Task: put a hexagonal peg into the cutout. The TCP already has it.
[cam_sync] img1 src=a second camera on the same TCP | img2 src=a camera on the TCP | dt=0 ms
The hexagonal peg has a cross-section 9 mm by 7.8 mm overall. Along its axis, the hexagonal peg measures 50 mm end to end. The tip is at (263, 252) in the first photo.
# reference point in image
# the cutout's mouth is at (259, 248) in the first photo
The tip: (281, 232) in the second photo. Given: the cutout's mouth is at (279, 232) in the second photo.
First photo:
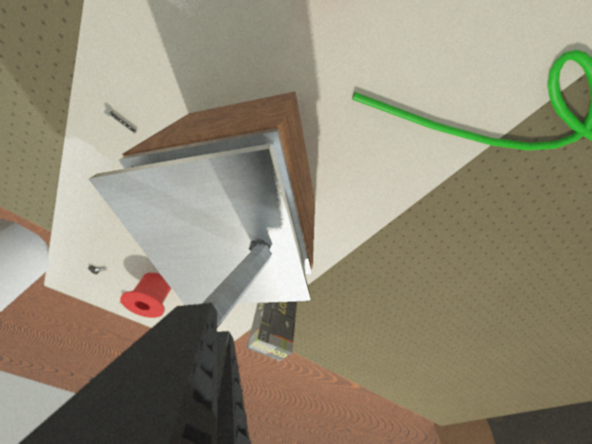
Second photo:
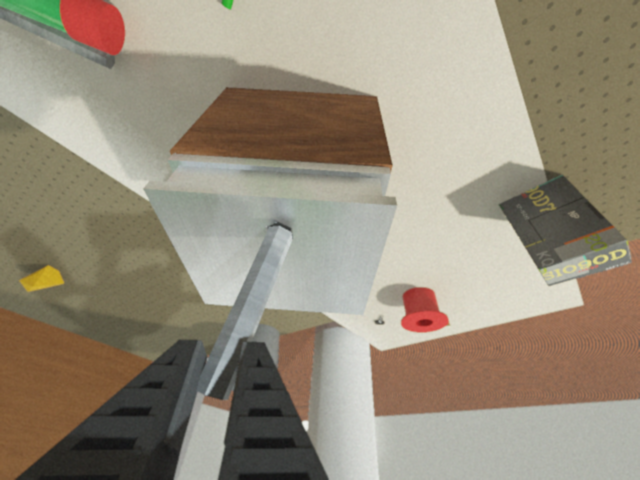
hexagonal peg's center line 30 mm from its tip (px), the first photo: (221, 301)
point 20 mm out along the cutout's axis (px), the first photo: (248, 285)
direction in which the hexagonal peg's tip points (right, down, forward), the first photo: [0.34, -0.43, 0.84]
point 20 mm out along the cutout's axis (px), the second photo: (268, 280)
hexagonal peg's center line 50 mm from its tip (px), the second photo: (211, 395)
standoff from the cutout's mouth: 1.8 mm
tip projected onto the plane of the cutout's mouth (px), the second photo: (282, 229)
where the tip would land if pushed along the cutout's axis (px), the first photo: (264, 249)

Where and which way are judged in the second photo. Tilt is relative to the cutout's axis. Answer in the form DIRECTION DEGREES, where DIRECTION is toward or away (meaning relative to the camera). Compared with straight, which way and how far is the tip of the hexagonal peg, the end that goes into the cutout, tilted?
toward 16

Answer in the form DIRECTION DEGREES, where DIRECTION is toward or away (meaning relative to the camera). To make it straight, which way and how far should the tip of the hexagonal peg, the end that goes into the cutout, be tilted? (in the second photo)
away 16

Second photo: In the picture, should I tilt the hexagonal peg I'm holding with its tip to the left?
Yes

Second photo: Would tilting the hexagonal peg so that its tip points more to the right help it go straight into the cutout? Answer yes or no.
no

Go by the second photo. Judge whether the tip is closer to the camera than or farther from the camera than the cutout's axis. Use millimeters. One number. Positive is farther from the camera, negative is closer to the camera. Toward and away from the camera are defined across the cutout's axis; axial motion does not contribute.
-2.1

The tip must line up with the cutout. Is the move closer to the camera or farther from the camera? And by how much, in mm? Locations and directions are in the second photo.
farther, 2.1 mm

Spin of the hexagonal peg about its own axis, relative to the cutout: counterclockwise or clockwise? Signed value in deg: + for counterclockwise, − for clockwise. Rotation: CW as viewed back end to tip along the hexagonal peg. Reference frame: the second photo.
-1

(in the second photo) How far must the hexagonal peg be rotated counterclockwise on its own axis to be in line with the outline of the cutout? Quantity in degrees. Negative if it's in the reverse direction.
1

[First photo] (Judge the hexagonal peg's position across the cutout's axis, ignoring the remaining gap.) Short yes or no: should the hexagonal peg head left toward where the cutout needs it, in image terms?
Yes

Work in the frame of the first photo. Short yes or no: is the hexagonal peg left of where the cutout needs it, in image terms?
No
